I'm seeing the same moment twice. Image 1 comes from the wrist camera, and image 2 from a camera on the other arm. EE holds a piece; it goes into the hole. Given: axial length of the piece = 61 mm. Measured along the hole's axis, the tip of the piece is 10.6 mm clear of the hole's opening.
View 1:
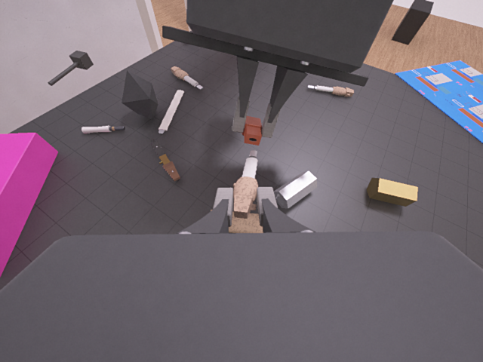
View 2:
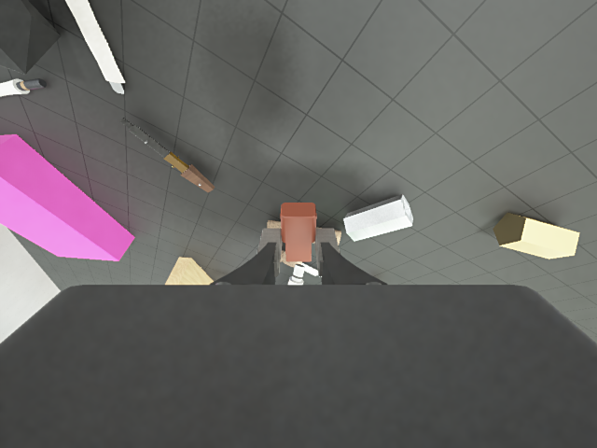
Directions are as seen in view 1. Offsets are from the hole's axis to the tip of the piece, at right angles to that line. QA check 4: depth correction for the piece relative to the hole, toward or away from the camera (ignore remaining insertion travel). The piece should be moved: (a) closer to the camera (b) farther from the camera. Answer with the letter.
a
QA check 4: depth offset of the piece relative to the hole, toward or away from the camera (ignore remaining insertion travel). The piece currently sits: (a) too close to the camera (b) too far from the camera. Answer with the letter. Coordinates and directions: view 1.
b
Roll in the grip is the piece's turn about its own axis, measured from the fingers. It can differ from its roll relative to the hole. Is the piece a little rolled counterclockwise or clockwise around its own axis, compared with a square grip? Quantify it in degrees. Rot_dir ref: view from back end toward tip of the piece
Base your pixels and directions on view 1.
Unclear from this view: probably between 15° clockwise and 14° counterclockwise. I'd look again from closer, or from another side.
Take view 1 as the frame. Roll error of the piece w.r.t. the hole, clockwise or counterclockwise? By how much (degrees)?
Hard to tell from this view: somewhere between 5° counterclockwise and 34° counterclockwise. A closer look or another angle would help.
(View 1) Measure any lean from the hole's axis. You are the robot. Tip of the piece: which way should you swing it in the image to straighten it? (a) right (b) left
b
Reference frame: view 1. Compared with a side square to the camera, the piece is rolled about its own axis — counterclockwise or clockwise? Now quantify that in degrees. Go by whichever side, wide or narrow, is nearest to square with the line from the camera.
Can't tell exactly from this view: somewhere between 13° clockwise and 26° counterclockwise. I'd look again from closer, or from another side.
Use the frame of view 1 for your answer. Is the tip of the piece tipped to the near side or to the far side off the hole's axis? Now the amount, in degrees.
far side, 4°
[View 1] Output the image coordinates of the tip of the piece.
(253, 151)
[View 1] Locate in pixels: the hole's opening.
(252, 139)
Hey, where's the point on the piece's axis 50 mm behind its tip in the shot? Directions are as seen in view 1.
(243, 199)
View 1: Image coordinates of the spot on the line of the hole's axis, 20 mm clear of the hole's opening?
(254, 155)
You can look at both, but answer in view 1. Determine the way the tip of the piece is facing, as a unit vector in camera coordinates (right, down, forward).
[0.16, -0.65, 0.74]
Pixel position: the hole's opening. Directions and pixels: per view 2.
(298, 255)
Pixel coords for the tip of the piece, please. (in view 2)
(300, 265)
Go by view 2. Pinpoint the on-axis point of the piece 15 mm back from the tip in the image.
(295, 283)
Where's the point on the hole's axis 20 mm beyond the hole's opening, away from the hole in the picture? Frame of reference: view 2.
(298, 281)
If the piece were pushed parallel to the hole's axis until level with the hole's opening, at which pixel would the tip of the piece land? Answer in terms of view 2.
(300, 250)
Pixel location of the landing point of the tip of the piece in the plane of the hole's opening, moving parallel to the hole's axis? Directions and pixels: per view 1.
(252, 143)
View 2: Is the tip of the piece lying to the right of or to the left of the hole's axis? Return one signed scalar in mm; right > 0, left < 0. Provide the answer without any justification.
+1
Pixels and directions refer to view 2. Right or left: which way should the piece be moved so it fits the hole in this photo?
left
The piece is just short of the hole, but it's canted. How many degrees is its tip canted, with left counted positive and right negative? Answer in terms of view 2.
-10°
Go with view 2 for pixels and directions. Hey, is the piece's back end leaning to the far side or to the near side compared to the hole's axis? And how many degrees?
0°
